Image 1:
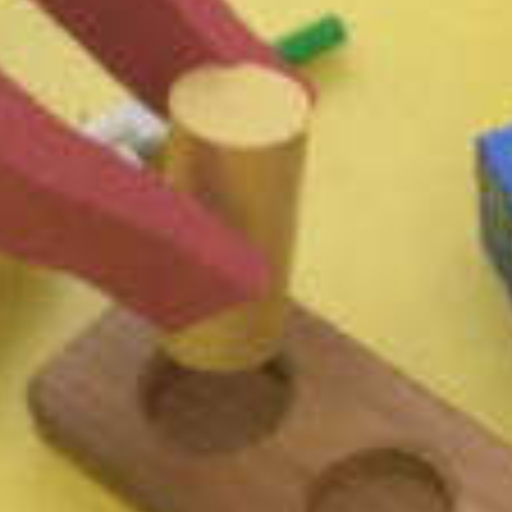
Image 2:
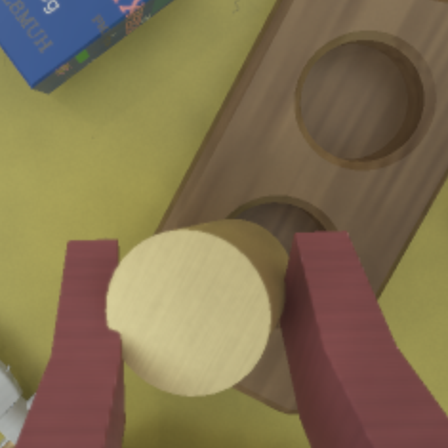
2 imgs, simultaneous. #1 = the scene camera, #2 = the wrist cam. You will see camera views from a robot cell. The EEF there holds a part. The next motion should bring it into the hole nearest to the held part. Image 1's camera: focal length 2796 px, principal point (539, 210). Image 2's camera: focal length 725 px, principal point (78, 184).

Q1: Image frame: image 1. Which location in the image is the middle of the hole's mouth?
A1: (216, 389)
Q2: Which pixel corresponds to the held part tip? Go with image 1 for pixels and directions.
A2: (219, 327)
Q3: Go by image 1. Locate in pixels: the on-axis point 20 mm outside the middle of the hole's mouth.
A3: (204, 325)
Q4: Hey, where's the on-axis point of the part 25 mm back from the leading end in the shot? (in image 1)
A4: (229, 221)
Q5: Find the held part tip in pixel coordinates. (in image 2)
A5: (232, 276)
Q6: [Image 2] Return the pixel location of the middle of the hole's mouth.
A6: (276, 262)
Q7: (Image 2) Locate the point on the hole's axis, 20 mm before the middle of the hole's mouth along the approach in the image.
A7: (298, 283)
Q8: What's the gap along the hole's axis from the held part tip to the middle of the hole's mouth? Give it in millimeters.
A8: 4.9 mm
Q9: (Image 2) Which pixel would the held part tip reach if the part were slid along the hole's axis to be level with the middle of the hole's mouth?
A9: (229, 271)
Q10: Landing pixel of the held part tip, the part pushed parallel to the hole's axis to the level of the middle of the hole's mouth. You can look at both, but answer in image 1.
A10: (221, 343)
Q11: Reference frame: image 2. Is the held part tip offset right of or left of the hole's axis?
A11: left
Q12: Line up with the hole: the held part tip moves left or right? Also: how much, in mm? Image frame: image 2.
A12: 10.2 mm right
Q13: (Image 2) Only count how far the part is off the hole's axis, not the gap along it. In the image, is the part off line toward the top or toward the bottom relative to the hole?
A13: Toward the bottom
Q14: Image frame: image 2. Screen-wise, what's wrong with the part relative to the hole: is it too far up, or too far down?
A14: It's too far down on the screen.
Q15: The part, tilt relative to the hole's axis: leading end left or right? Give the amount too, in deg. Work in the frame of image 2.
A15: 17 deg right
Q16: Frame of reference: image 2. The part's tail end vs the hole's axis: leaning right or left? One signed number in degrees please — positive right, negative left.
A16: -17
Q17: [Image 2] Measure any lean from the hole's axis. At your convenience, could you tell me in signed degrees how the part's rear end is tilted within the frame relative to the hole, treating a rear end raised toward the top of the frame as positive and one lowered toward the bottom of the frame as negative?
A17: +6°
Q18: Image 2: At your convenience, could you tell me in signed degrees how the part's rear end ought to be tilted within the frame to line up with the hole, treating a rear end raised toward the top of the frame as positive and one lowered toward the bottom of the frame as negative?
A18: -6°
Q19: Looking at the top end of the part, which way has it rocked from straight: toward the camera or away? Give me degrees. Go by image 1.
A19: Away from the camera, 13°
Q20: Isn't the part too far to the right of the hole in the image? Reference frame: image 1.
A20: Yes
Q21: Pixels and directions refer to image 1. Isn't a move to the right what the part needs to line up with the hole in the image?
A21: No
